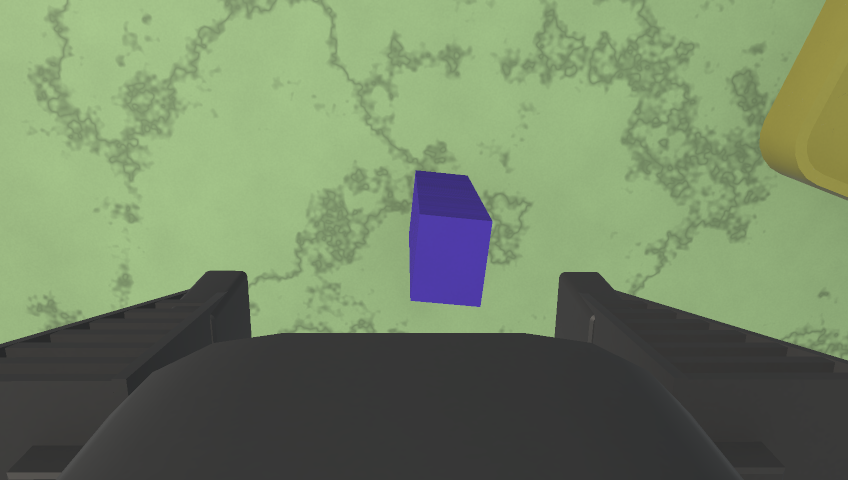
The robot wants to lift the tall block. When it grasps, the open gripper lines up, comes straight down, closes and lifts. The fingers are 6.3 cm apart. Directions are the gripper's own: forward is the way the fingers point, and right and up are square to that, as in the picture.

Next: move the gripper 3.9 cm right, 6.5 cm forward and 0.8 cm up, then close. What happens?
A finger hits the tall block on the way in.
